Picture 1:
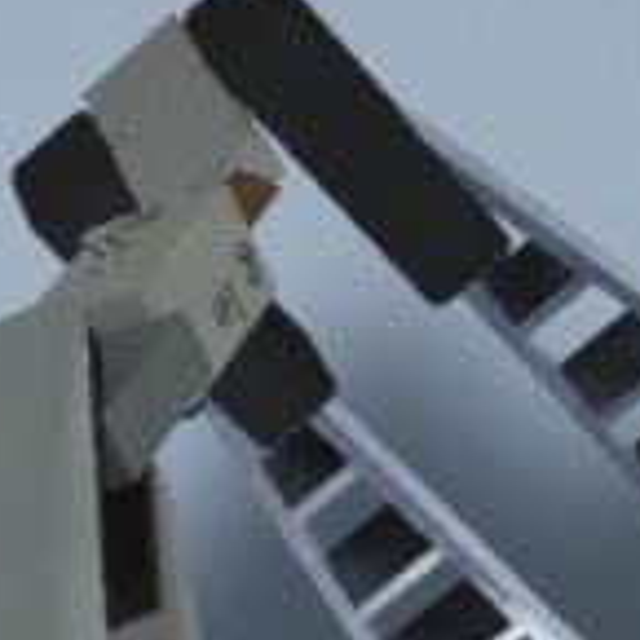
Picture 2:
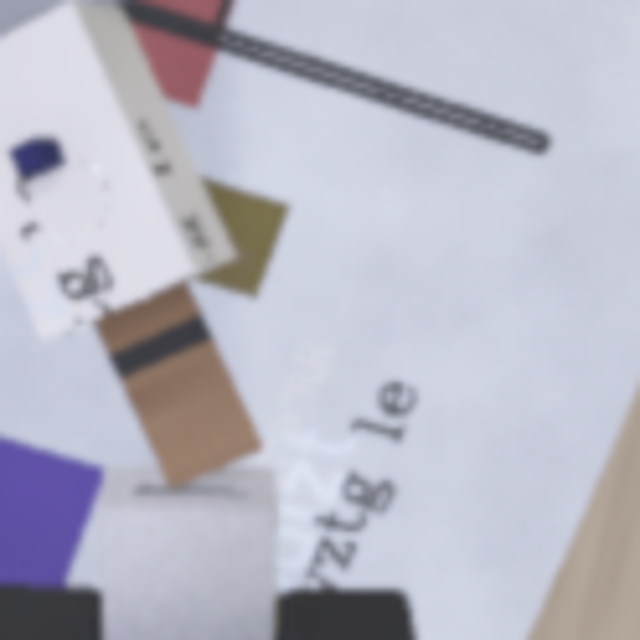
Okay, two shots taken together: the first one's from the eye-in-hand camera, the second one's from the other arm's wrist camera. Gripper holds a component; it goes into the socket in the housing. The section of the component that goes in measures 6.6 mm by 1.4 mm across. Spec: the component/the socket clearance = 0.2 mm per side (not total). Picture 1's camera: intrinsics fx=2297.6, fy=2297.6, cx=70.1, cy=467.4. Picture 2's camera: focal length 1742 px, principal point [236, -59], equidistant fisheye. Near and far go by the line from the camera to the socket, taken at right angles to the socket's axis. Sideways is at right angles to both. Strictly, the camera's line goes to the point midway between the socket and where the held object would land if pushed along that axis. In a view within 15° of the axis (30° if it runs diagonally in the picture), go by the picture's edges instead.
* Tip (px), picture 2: [220, 467]
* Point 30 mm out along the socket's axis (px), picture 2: [190, 7]
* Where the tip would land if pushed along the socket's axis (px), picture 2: [220, 489]
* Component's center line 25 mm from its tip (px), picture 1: [120, 345]
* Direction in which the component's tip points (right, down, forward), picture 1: [0.39, -0.51, 0.77]
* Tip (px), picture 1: [242, 191]
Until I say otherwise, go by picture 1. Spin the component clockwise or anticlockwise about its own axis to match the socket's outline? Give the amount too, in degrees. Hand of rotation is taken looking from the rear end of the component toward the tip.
Anticlockwise, 12°
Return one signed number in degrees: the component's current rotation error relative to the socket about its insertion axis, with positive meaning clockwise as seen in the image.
12
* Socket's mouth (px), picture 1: [218, 198]
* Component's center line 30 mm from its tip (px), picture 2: [15, 17]
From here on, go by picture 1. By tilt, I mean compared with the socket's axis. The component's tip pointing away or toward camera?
away
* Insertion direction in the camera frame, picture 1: [-0.22, -0.56, 0.80]
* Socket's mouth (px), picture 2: [189, 488]
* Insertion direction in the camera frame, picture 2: [-0.01, 0.97, 0.23]
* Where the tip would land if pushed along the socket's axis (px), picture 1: [236, 182]
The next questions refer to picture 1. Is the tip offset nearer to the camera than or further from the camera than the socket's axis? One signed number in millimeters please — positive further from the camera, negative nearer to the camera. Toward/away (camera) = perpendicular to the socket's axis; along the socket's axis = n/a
-0.3
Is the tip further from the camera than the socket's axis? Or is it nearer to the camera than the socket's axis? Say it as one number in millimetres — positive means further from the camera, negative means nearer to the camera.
-0.3
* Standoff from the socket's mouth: 1.5 mm
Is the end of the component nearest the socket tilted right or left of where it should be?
right
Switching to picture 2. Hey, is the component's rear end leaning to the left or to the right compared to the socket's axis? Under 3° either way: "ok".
Left
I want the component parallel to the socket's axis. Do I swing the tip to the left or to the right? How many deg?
Left, 25°
